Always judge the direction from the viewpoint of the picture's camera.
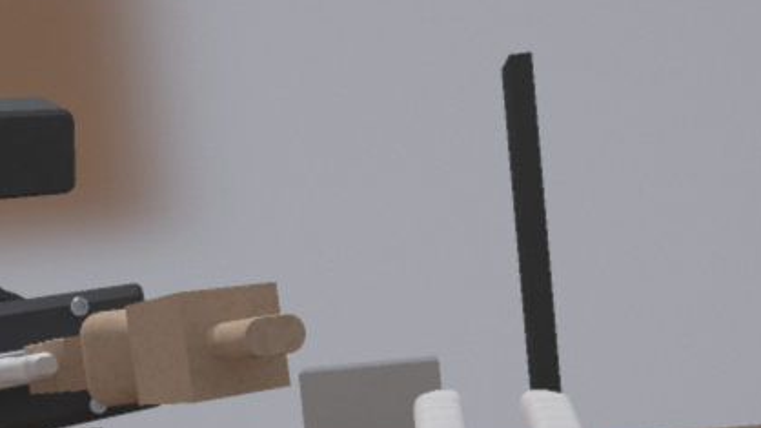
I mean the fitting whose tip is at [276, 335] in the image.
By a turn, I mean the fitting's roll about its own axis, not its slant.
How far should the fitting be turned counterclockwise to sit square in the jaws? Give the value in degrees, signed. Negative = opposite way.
2
